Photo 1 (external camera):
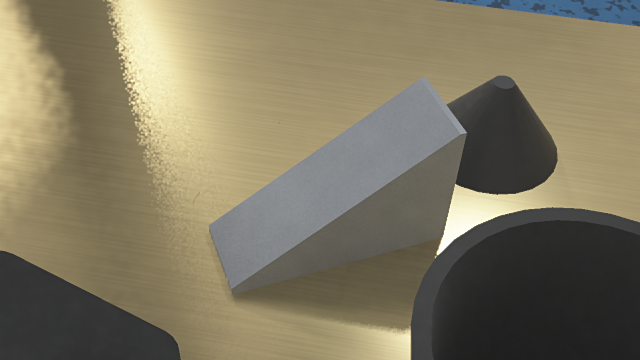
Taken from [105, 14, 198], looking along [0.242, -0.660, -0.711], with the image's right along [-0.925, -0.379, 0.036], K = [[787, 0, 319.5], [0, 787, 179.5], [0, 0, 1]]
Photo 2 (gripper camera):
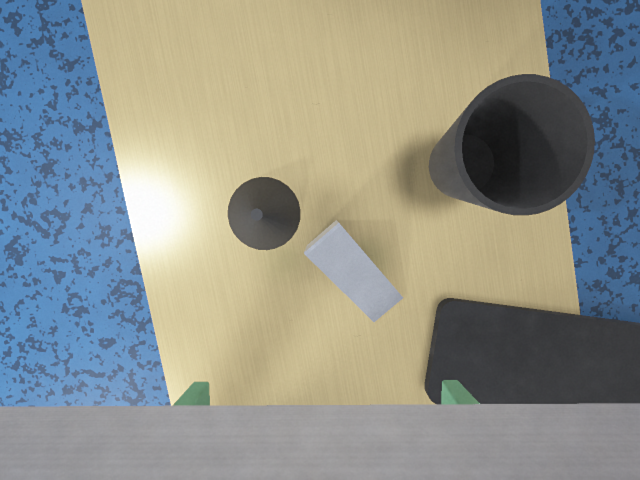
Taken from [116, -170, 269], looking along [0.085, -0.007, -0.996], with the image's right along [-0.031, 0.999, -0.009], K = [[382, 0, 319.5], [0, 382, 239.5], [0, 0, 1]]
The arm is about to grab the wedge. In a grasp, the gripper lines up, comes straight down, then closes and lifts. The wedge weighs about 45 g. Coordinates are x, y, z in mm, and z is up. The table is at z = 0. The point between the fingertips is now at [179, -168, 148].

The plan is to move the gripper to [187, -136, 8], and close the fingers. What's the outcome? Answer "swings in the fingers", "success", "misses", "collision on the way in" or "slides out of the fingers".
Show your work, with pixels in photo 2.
Open fingertips: [314, 311] and [424, 310]
Their height above the table: 8 mm
Way in: clear.
The fingers overlap it by 8 mm from their tips.
They meet a corner or a slope.
That's too steep for friction to hold.
Answer: slides out of the fingers

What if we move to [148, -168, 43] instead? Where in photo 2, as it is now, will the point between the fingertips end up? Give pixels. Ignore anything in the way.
[326, 260]

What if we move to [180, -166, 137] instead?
[330, 386]

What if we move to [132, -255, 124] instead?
[100, 242]

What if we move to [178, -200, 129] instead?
[238, 369]
